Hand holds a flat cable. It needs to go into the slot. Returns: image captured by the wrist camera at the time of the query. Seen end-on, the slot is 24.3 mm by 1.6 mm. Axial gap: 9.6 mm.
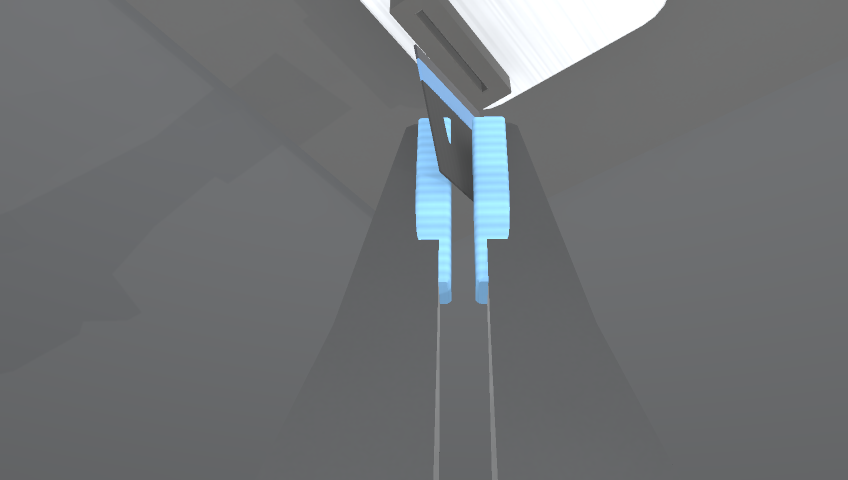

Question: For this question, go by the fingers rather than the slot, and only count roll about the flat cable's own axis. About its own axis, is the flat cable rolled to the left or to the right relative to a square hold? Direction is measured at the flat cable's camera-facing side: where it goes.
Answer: left
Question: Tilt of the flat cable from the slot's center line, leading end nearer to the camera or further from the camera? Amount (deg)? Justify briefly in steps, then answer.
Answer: If it were straight, the flat cable would be seen about 37° from end-on
It's seen about 42° from end-on
Its rear end leans 42 - 37 = 5° further from the camera, so its leading end points nearer to the camera
Answer: nearer, 5°
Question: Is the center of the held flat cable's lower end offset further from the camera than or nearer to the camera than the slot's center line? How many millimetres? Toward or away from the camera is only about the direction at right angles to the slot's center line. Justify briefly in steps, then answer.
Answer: Leading end at (448, 80), slot at (453, 54)
Gap along the axis ≈ 9.6 mm
Pushed straight in, it lands at (446, 52)
Its miss has a component of 2.4 px nearer to the camera
Scale that way ≈ 4.03 px/mm
Offset = 2.4 / 4.03 = 0.6 mm
Answer: nearer, 0.6 mm
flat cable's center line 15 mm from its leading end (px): (460, 133)
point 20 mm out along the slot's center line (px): (457, 116)
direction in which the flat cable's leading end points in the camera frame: [-0.14, -0.80, 0.58]
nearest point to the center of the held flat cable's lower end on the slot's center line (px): (455, 82)
